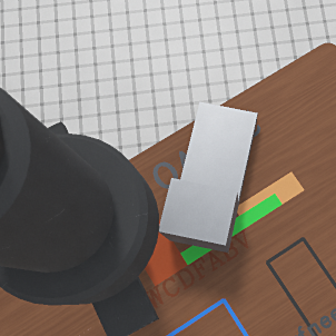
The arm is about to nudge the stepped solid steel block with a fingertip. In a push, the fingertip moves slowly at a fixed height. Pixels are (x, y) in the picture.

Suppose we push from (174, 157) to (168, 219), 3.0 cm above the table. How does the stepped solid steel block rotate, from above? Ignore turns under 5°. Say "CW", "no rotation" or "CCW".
CCW

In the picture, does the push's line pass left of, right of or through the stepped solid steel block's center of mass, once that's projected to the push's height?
Left of it

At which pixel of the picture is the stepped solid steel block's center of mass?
(208, 190)

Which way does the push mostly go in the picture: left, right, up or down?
down
